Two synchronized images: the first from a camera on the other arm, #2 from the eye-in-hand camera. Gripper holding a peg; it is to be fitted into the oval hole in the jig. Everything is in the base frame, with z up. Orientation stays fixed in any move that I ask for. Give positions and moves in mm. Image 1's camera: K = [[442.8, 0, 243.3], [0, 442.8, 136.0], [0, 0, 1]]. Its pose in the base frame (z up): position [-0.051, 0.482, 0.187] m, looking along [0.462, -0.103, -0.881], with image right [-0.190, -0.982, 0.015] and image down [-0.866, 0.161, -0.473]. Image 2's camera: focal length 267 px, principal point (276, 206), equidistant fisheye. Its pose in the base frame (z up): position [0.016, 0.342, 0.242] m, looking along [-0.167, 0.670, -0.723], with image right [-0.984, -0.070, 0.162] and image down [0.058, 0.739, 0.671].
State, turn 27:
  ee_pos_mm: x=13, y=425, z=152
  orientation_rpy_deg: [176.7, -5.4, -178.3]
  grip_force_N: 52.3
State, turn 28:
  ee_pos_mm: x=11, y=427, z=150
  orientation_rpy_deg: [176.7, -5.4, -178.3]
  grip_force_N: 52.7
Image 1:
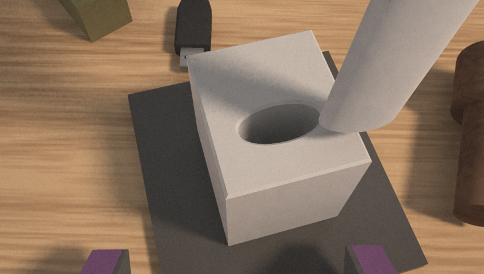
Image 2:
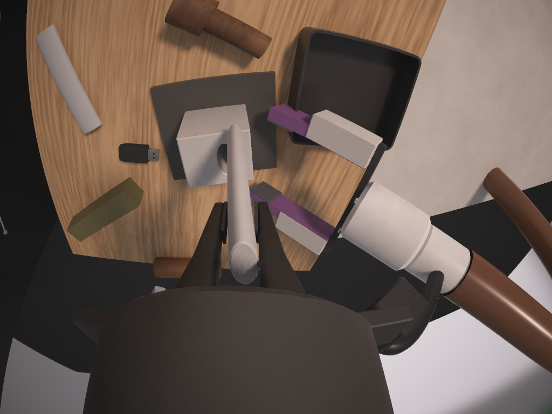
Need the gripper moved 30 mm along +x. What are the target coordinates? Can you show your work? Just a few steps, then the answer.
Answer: Now at x=11, y=427, z=150
Move by x=30, y=0, z=0
x: 11 + 30 = 41
y: 427 + 0 = 427
z: 150 + 0 = 150
=> x=41, y=427, z=150

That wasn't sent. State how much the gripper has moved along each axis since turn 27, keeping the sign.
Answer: x=-2, y=2, z=-2

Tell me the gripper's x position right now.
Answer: 11 mm
